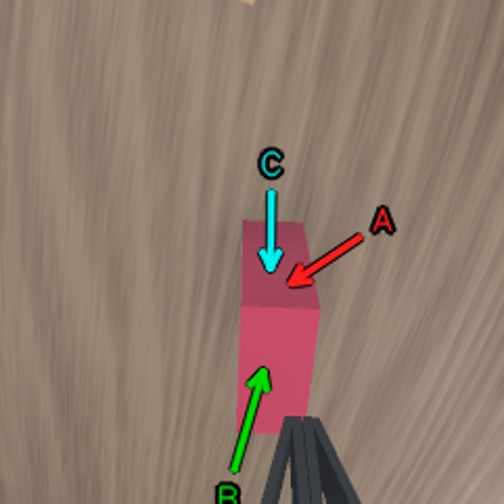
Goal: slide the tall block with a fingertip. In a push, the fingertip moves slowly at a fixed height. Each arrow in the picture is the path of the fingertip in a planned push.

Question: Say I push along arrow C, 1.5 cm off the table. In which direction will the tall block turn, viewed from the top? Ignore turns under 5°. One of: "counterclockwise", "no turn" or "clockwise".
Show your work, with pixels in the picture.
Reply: The push goes from (271, 192) to (270, 268).
In the picture, it goes mostly down.
The center of mass is at (271, 320). Projected to the push's height, it's at (270, 293).
The push's line passes through the center of mass.
Pushing down, through the center of mass, slides it with almost no turn.
Answer: no turn
